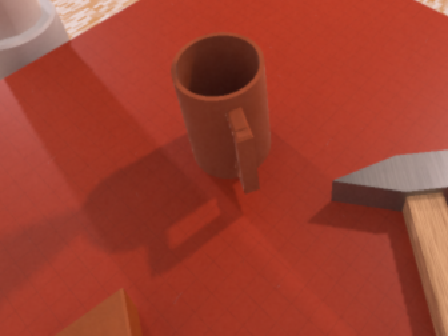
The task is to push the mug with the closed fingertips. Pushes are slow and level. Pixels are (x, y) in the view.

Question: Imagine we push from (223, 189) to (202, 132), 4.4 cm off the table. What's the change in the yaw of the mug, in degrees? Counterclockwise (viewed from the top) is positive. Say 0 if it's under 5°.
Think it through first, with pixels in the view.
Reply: In the view, it goes mostly up.
The center of mass is at (228, 117).
The push's line passes left of the center of mass.
Pushing up, left of the center of mass, turns it clockwise.
Answer: -19
